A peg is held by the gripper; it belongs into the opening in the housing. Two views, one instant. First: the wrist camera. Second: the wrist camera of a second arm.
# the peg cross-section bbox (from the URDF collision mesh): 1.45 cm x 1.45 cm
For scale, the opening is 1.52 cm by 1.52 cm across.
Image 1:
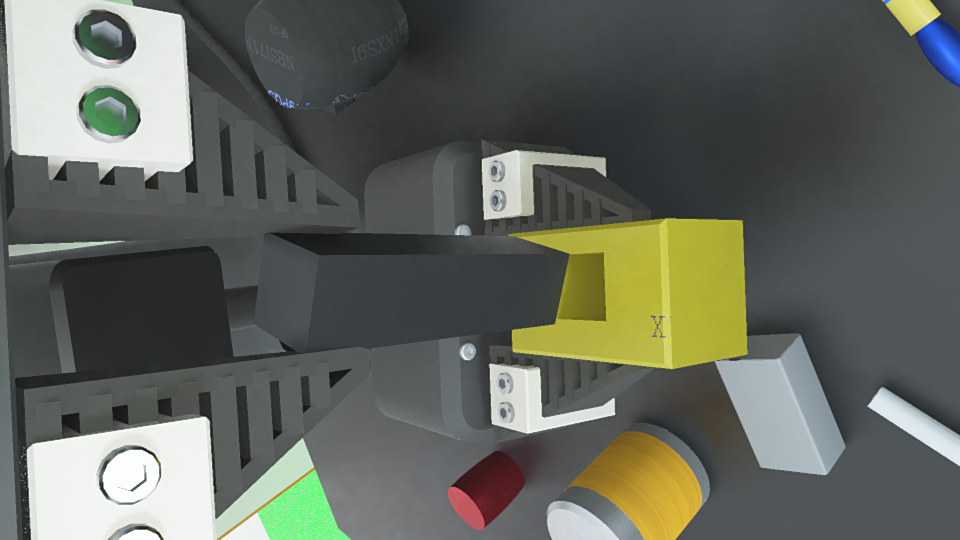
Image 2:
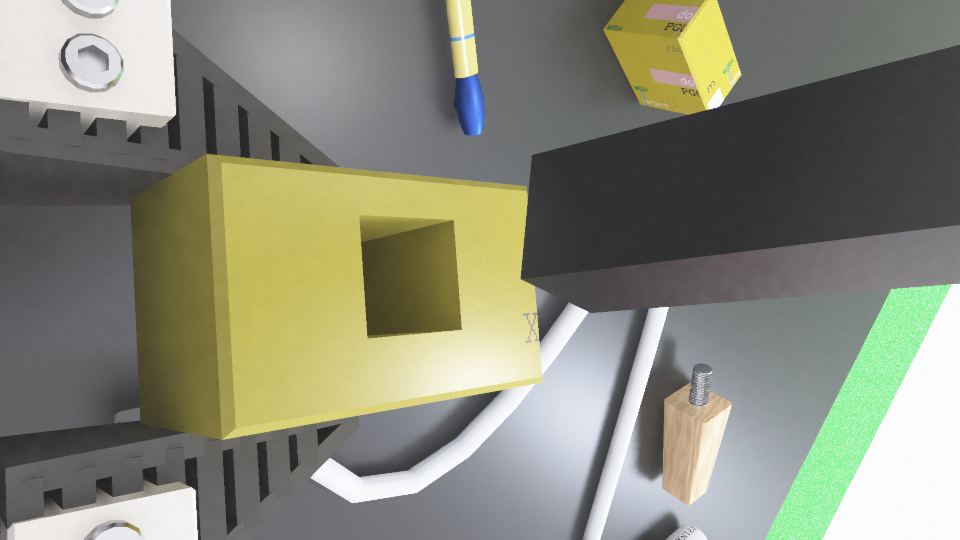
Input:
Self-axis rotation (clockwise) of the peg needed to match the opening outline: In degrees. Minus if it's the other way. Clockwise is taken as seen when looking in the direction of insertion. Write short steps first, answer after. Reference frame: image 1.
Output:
Across its leading end, its midline runs from (527, 313) to (541, 244)
Matched to the opening, that would run from (535, 315) to (533, 243)
So it's rolled about 17° clockwise
=> -17
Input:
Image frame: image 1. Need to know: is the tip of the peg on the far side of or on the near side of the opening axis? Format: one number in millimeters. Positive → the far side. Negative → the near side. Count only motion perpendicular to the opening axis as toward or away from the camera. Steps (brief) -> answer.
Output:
Image 1: leading end at (534, 279), opening at (579, 286)
Image 2: leading end at (562, 237), opening at (413, 275)
Let g be the gap along the axis, d the offset away from image 1's camera, and s the offset downward in image 1
s ≈ -2.2 mm
In image 1 it looks 9.0 mm out along the axis: 0.69 g + 0.72 d + 0.01 s = 9.0
In image 2 it looks 17.7 mm out along the axis: 0.6 g - 0.8 d - 0.06 s = 17.7
Solving: g = 20.2 mm, d = -6.8 mm
=> -6.8
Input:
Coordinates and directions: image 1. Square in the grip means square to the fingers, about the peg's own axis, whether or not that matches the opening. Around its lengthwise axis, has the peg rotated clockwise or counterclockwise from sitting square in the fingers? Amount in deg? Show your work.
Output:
Across its leading end, its midline runs from (527, 313) to (541, 244)
Square in the fingers, that would run from (537, 315) to (531, 243)
So it's rolled about 21° clockwise
=> clockwise, 21 deg
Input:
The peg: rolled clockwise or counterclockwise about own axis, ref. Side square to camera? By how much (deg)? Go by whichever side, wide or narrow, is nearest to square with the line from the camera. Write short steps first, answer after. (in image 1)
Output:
Across its leading end, its midline runs from (527, 313) to (541, 244)
Square to the camera, that would run from (536, 315) to (532, 243)
So it's rolled about 18° clockwise
=> clockwise, 18 deg
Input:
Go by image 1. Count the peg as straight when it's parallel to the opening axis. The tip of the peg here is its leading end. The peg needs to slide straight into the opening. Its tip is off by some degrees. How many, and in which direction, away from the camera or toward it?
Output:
9 degrees, away from the camera.
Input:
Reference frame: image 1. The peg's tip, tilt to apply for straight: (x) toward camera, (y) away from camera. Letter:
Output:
x
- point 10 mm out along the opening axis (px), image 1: (547, 288)
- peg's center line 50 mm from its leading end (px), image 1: (324, 289)
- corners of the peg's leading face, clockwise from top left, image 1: (514, 236), (569, 253), (555, 324), (501, 302)
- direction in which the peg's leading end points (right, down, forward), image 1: [0.68, -0.03, 0.73]
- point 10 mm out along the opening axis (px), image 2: (463, 267)
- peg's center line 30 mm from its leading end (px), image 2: (848, 190)
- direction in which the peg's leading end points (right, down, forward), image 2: [-0.78, 0.10, 0.62]
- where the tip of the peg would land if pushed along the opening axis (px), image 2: (451, 257)
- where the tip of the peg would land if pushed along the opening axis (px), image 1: (601, 275)
